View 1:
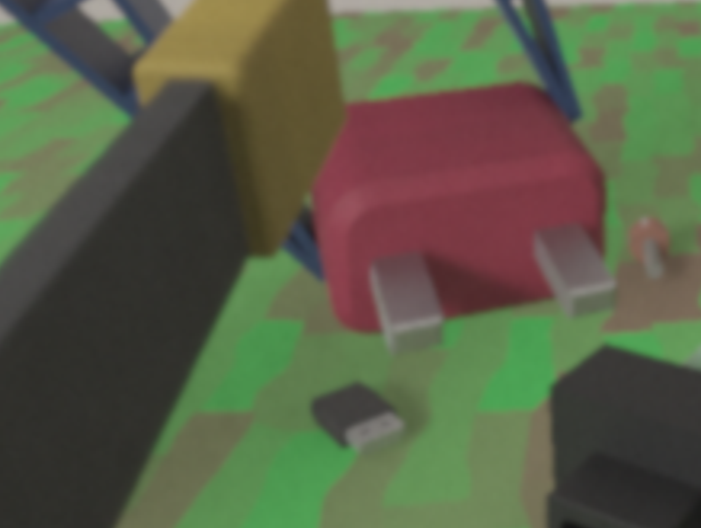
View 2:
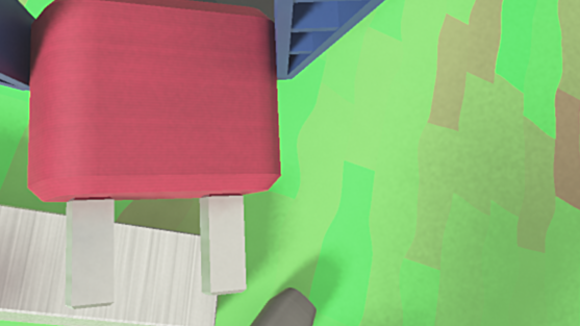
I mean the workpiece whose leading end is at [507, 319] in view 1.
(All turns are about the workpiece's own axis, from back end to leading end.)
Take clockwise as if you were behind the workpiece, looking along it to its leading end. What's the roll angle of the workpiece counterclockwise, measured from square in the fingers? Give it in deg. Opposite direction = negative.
+27
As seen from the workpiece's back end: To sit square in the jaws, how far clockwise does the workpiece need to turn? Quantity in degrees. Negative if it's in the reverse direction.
+27
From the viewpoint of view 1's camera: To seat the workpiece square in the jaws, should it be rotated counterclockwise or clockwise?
counterclockwise
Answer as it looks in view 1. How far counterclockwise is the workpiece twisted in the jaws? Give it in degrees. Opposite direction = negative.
-27
